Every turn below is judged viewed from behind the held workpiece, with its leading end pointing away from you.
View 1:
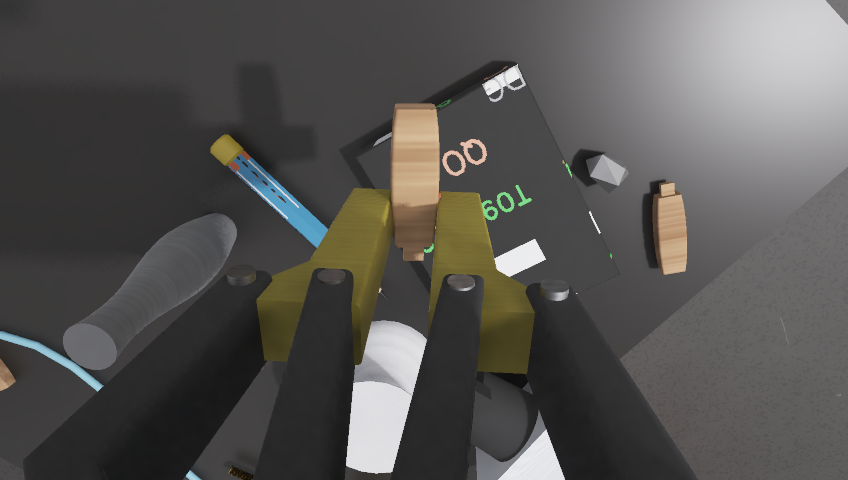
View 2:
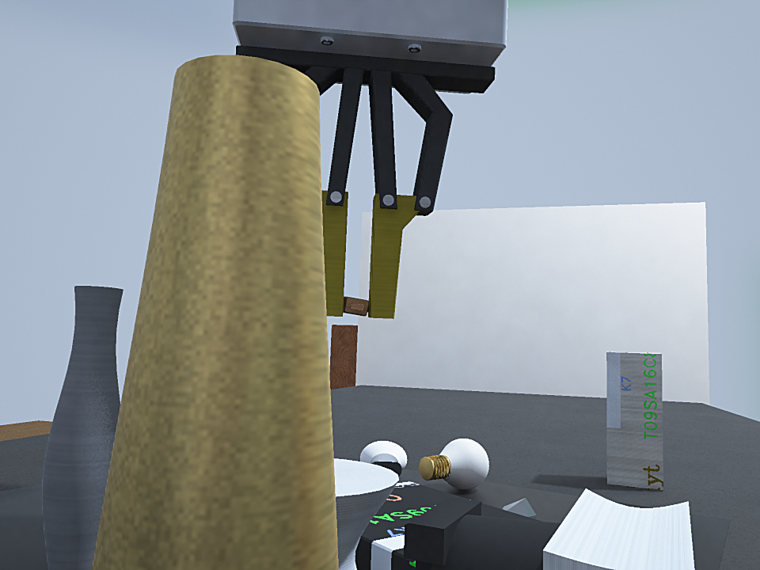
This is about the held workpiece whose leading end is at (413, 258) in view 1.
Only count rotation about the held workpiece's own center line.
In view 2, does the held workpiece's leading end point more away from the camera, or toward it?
toward
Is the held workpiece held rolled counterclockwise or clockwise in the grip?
counterclockwise
